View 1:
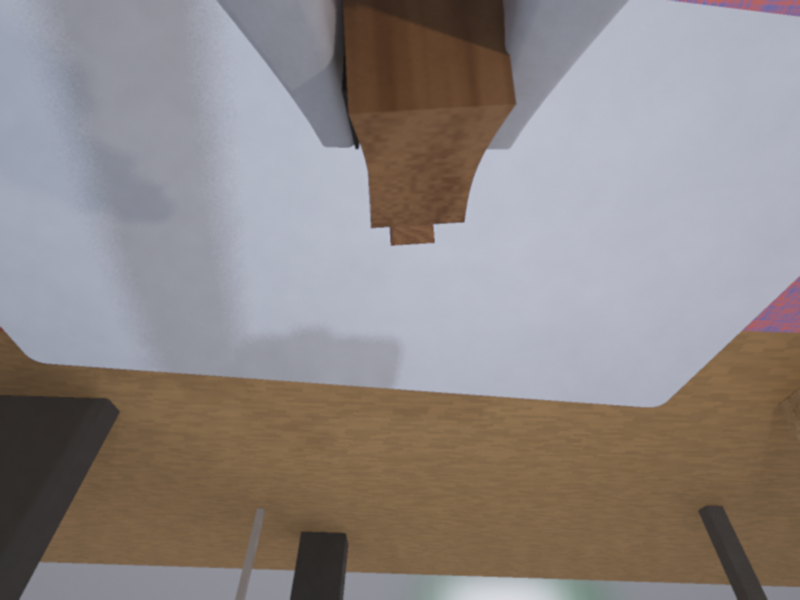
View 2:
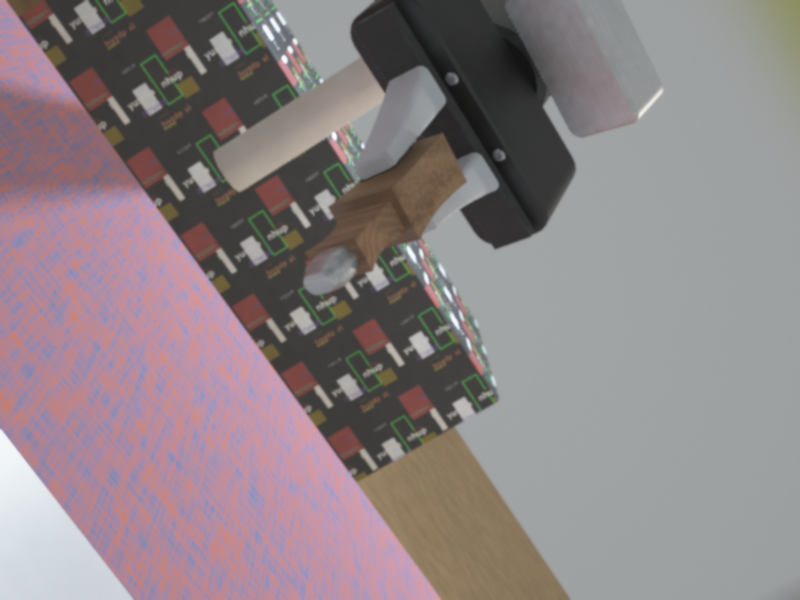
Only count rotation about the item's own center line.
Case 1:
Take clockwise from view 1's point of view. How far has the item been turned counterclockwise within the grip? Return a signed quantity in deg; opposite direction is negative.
5
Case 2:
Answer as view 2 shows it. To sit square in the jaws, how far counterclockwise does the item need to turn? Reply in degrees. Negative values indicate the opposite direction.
5
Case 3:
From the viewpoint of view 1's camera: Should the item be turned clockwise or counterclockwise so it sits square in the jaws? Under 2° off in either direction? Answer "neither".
Clockwise
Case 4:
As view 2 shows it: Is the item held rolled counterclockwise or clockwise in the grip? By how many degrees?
Clockwise, 5°
